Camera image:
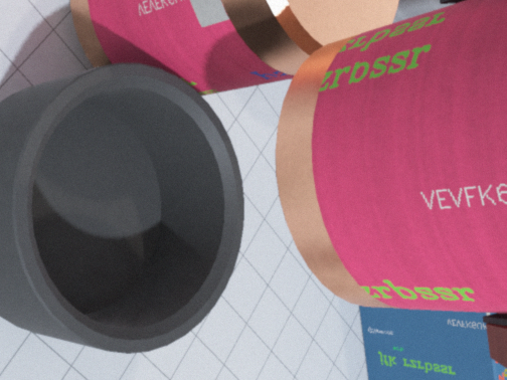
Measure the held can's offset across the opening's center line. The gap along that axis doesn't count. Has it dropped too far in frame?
No
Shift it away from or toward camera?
Toward
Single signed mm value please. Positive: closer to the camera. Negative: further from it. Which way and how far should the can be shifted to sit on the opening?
15
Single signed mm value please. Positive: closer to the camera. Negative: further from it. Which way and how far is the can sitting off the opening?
-15
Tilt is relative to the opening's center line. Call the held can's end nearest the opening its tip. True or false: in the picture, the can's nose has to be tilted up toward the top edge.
True
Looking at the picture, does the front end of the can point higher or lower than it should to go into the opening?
lower
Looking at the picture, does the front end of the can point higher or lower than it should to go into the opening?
lower
